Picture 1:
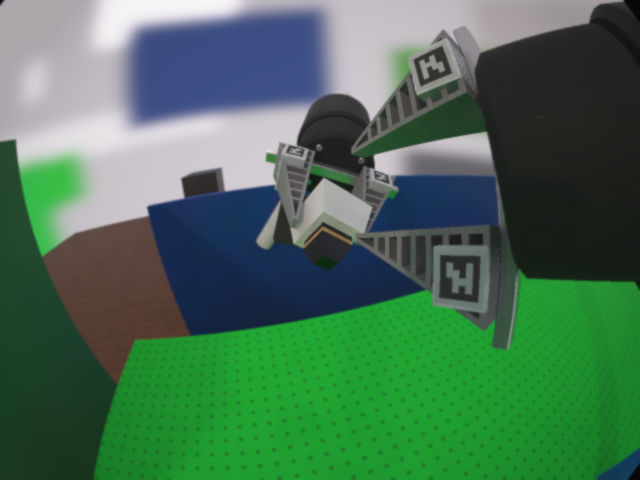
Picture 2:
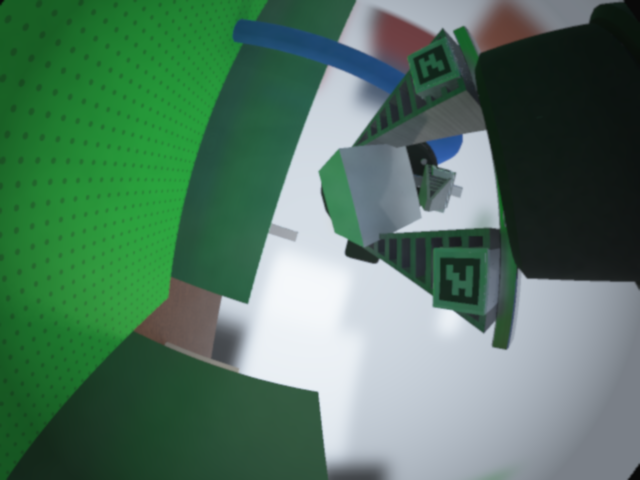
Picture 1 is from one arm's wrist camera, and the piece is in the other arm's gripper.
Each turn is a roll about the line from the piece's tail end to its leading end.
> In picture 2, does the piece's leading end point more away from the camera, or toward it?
away
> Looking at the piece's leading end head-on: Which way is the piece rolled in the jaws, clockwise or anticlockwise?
clockwise
